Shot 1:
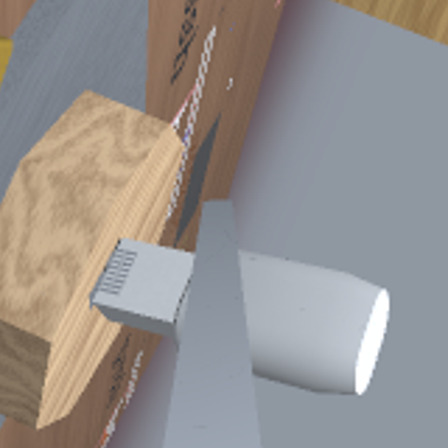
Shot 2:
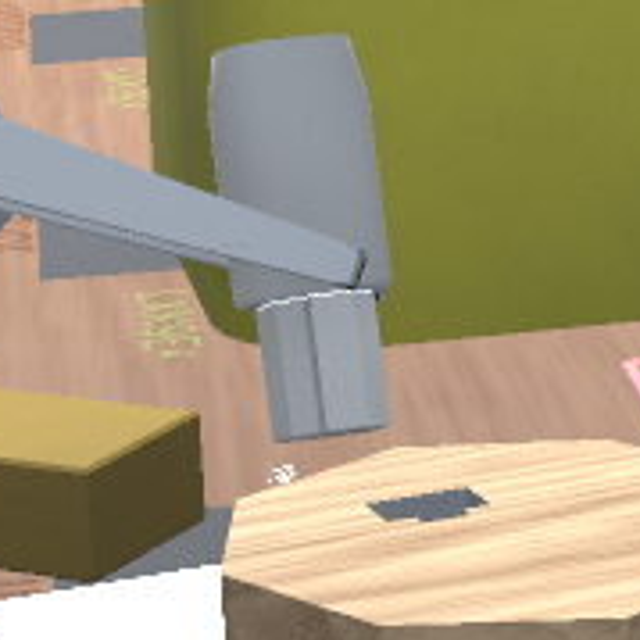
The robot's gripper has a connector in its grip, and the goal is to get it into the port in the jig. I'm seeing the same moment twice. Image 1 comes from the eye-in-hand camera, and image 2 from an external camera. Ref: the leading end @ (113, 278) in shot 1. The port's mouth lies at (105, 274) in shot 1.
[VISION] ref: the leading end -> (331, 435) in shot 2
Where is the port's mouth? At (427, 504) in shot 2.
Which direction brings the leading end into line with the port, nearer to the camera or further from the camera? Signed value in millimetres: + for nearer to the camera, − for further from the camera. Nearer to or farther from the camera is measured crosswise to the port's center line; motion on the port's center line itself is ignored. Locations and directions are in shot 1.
-15.7

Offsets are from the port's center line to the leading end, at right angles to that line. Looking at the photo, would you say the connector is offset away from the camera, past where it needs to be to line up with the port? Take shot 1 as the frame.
No

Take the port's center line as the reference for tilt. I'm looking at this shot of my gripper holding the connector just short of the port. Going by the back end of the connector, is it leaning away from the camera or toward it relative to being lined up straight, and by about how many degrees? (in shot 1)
Toward the camera, 19°

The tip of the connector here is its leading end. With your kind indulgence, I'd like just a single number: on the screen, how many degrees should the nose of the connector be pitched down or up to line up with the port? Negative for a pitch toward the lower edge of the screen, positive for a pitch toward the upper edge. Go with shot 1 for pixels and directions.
+9°

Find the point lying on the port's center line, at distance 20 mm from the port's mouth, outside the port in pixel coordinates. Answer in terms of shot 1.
(209, 320)

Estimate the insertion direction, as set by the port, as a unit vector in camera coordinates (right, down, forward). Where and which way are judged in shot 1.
[-0.92, -0.39, 0.11]

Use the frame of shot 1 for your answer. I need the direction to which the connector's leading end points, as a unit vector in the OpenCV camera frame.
[-0.90, -0.17, 0.40]

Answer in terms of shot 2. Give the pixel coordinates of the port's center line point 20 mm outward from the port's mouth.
(421, 322)

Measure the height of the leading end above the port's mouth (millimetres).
4.6 mm

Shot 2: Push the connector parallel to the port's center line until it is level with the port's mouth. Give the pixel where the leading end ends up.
(333, 474)

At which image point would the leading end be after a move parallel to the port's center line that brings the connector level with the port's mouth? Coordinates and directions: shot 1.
(87, 267)
